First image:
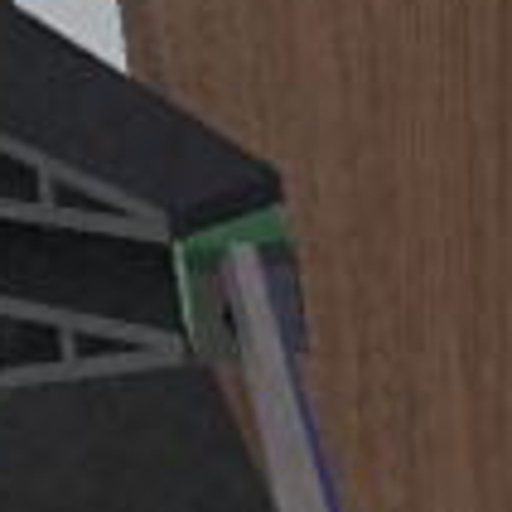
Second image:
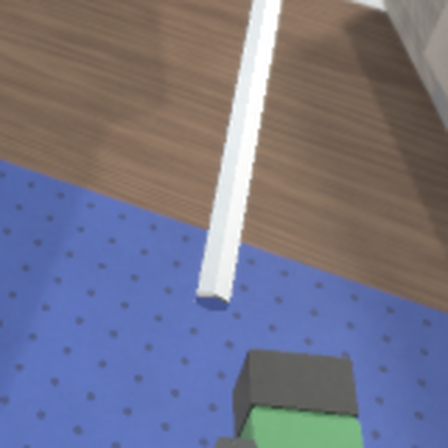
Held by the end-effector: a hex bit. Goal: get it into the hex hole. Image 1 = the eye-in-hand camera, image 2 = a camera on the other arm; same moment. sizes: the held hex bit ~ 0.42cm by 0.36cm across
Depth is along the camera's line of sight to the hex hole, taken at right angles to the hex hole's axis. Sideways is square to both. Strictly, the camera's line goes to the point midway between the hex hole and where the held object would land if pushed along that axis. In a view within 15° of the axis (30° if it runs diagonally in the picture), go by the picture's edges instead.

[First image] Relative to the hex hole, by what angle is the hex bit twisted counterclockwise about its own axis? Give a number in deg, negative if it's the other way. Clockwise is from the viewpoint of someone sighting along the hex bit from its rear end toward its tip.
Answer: 0
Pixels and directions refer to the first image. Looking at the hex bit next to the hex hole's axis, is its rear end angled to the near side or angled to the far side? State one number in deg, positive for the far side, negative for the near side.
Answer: 10
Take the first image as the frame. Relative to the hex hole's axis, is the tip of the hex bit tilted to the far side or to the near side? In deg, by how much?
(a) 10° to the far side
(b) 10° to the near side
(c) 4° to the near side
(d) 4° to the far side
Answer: b
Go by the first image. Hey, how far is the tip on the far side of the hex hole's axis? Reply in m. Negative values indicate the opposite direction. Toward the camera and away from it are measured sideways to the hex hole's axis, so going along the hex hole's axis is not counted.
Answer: -0.0080
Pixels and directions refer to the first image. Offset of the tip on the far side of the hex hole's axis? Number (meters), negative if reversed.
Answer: -0.0080
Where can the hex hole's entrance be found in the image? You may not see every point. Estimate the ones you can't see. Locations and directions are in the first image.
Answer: (247, 313)
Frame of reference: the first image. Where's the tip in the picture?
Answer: (241, 259)
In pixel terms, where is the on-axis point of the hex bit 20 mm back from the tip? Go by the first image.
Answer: (271, 370)
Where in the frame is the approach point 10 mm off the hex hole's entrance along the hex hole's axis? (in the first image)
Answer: (260, 348)
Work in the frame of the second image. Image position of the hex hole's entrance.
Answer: (288, 373)
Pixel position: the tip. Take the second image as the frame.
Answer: (211, 303)
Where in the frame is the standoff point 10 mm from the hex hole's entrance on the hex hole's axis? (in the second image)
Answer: (281, 288)
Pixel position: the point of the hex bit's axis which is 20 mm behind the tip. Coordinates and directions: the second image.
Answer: (237, 163)
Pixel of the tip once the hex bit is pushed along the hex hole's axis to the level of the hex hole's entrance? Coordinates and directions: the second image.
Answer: (213, 363)
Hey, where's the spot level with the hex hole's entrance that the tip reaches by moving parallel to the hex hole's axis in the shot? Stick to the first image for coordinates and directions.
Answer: (233, 238)
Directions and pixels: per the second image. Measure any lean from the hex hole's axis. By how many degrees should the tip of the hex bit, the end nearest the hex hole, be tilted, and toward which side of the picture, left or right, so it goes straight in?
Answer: 10° to the right
